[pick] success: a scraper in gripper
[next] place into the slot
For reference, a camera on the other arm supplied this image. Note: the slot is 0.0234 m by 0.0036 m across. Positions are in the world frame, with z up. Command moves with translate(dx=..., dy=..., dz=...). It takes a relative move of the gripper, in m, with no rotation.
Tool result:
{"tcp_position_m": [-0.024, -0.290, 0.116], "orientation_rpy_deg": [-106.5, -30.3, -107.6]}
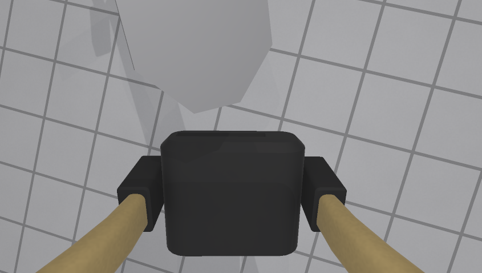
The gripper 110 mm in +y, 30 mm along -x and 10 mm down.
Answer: translate(dx=-0.030, dy=0.110, dz=-0.010)
